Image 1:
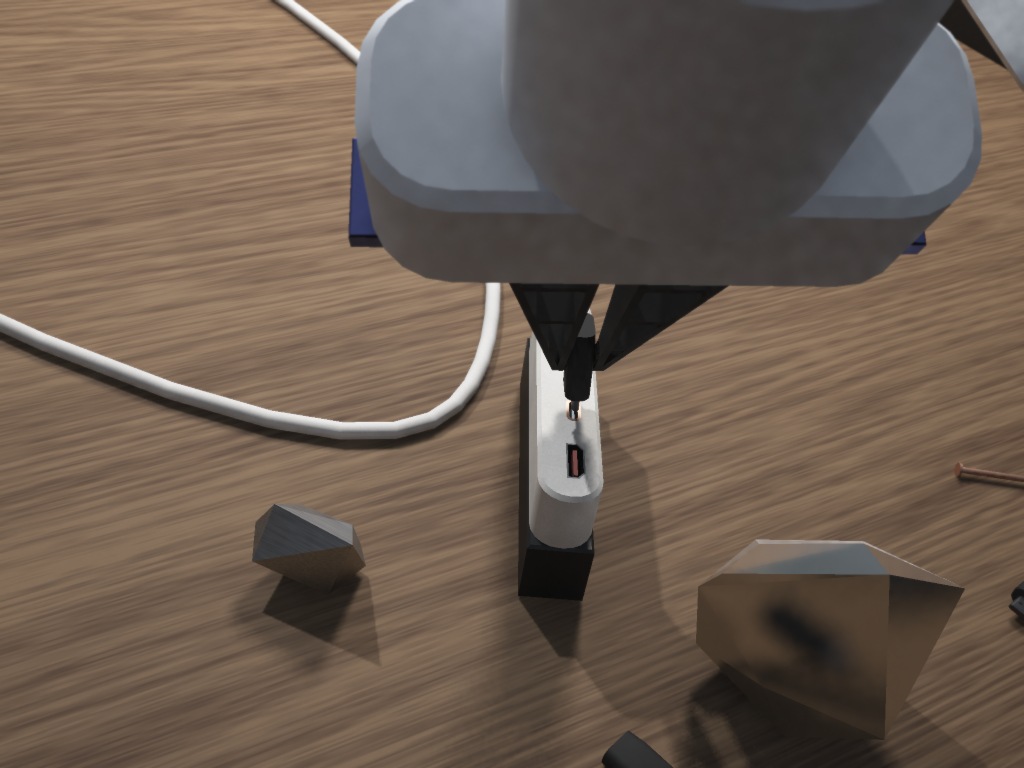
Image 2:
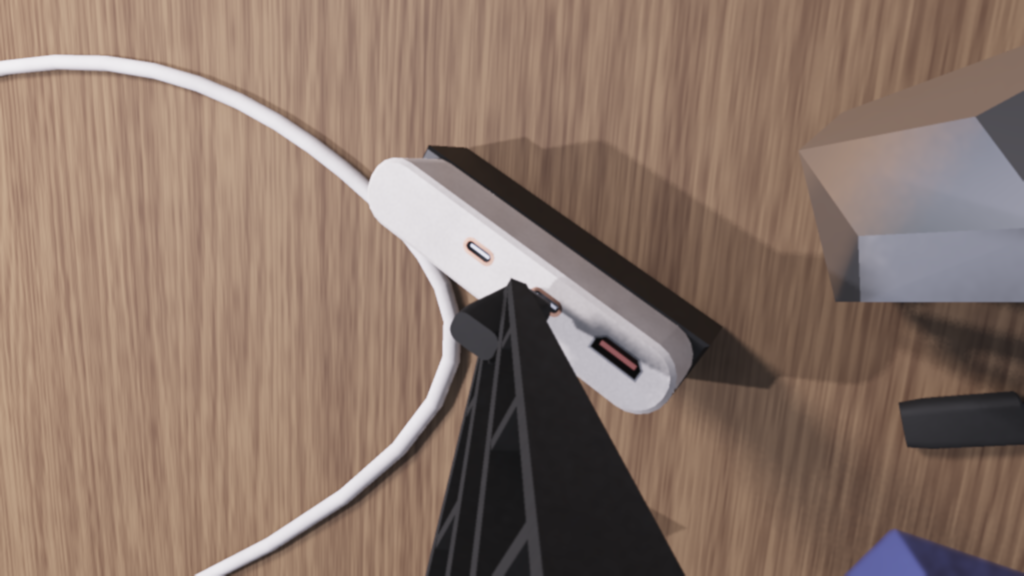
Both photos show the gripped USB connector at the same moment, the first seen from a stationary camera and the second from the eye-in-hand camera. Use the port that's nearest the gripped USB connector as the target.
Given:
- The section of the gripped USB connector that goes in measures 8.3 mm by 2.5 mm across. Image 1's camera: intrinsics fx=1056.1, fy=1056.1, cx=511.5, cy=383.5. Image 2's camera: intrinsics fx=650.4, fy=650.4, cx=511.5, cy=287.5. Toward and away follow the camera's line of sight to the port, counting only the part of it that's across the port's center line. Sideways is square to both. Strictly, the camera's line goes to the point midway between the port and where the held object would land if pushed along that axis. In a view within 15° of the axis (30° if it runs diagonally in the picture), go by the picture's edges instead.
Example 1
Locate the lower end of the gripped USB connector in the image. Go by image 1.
(574, 403)
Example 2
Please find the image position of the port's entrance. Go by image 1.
(573, 410)
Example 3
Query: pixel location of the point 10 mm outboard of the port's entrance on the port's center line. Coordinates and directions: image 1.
(577, 388)
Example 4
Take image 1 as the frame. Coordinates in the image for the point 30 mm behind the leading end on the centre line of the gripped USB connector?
(581, 336)
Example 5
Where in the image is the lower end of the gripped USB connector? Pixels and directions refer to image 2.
(538, 298)
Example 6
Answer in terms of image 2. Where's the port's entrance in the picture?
(545, 301)
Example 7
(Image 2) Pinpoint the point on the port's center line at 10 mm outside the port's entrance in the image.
(530, 308)
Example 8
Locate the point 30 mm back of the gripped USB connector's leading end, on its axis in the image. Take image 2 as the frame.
(483, 330)
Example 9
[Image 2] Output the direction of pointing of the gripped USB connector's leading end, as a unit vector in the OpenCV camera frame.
[0.46, -0.23, 0.86]
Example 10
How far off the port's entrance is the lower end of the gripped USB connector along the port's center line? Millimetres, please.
1.5 mm
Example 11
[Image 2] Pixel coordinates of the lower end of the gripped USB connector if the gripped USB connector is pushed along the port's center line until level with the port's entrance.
(540, 297)
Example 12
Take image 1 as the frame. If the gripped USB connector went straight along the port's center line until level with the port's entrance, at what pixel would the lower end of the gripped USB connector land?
(573, 406)
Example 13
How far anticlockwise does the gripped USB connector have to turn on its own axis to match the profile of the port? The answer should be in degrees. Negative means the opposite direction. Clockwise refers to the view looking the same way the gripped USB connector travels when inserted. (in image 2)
-2
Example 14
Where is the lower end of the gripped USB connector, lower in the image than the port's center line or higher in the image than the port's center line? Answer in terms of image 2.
higher
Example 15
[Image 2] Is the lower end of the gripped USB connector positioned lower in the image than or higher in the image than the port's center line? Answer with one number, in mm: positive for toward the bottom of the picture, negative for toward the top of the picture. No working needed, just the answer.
-1.6
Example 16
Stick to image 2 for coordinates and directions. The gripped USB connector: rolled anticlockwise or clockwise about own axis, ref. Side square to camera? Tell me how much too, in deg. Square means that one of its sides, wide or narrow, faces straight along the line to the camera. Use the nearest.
anticlockwise, 28°
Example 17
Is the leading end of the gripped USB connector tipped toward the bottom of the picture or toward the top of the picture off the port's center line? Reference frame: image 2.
up
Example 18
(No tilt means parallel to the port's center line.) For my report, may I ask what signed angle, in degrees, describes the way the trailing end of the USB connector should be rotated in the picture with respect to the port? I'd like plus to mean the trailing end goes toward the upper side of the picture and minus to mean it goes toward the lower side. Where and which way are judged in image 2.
+3°
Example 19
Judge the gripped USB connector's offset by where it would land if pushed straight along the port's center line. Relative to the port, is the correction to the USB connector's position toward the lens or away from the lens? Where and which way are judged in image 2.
Toward the lens
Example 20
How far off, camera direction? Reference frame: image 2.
0.7 mm too far from the camera.
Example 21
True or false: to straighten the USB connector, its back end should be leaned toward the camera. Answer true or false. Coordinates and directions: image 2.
true
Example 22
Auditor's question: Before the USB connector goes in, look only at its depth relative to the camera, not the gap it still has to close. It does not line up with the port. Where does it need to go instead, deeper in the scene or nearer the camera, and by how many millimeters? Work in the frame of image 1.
Nearer the camera, 1.8 mm
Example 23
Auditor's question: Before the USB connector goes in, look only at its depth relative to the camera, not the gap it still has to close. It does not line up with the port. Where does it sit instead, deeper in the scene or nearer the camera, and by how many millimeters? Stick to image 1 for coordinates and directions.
Deeper in the scene, 1.8 mm
